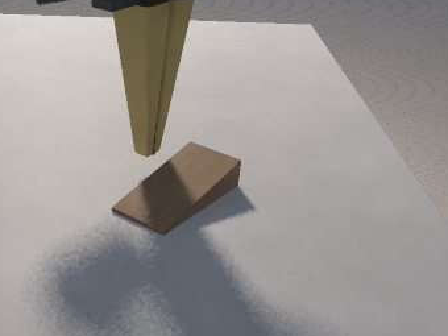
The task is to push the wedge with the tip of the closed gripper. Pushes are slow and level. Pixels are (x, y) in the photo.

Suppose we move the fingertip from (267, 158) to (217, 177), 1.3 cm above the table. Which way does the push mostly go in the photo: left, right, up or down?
left

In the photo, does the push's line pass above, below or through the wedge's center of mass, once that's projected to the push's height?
Below it

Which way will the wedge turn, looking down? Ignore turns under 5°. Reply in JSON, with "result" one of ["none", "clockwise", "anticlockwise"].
{"result": "clockwise"}
